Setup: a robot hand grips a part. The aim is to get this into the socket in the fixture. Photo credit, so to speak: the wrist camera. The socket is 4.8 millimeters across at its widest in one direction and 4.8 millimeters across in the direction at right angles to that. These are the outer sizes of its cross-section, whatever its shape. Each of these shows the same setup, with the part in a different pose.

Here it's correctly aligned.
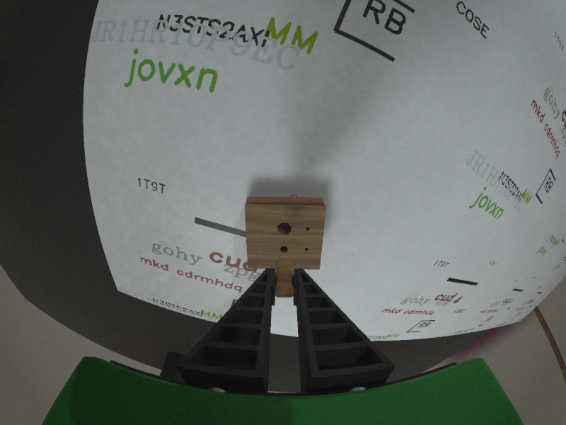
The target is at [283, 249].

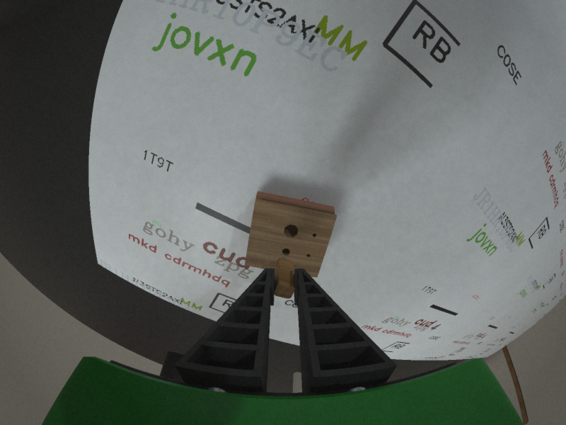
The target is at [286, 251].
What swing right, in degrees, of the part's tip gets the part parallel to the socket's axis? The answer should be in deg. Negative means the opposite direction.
0
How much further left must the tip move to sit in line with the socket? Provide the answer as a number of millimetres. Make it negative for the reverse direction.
-1

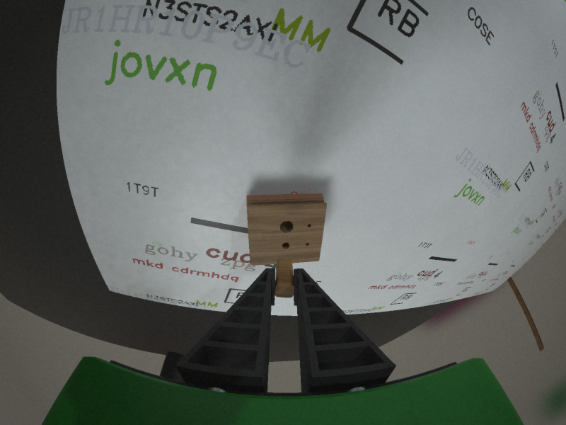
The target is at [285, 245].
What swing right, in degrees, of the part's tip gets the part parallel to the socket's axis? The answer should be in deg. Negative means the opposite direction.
-6
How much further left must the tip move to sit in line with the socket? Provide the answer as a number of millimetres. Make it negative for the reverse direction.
-3

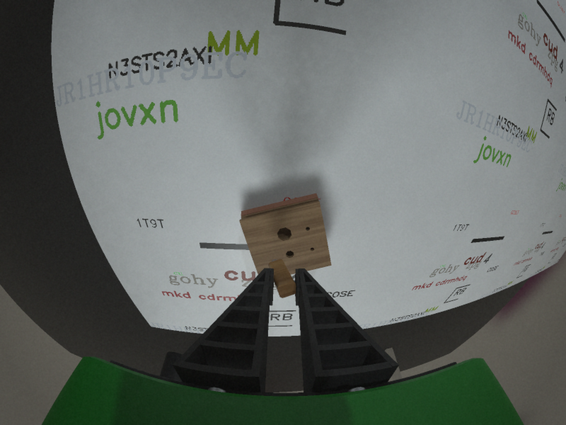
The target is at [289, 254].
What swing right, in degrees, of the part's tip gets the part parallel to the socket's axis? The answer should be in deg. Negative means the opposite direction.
14
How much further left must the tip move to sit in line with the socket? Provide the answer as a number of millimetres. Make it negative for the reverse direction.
-9

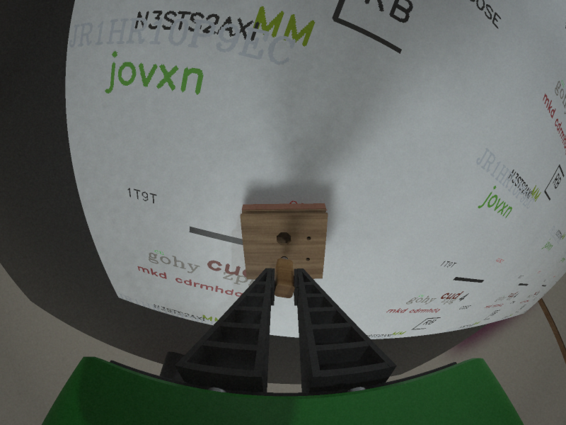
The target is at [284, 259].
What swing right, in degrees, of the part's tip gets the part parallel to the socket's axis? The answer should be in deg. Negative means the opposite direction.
0

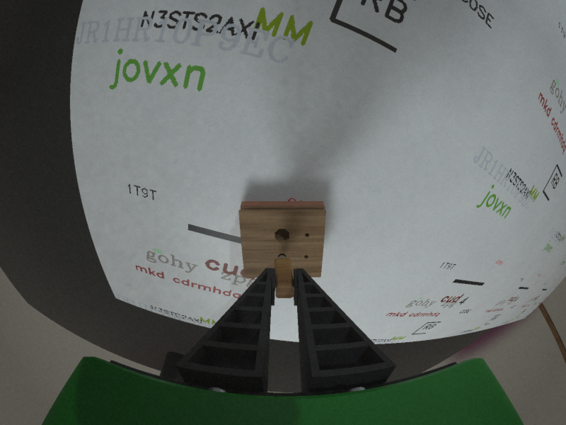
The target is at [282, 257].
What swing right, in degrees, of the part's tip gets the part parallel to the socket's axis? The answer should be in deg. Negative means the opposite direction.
3
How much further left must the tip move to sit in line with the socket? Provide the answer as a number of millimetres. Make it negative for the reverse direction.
0

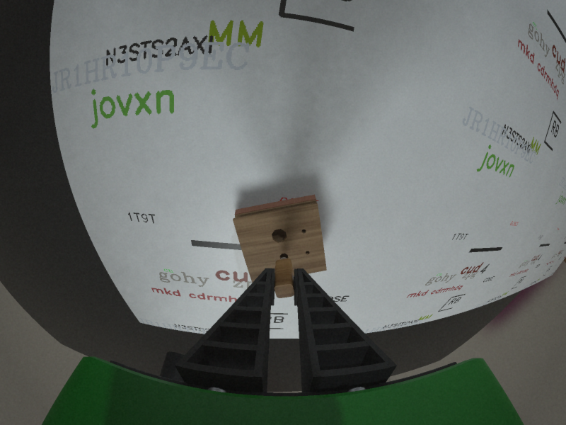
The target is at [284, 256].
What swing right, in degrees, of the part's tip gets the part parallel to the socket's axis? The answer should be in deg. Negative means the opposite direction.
0
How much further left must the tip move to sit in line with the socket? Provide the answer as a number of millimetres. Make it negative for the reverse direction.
0

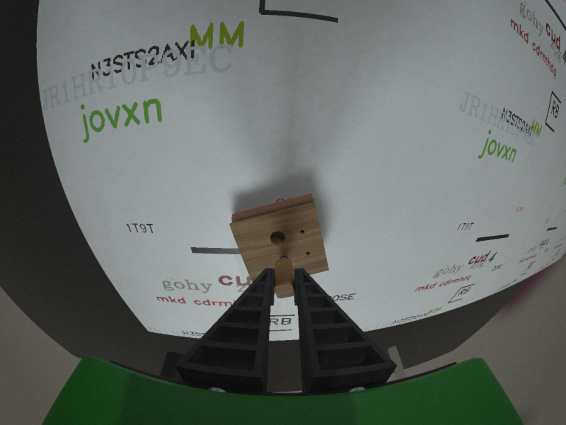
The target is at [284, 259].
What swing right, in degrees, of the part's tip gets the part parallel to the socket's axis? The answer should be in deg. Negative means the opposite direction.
0
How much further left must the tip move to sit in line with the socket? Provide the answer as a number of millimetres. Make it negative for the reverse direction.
0
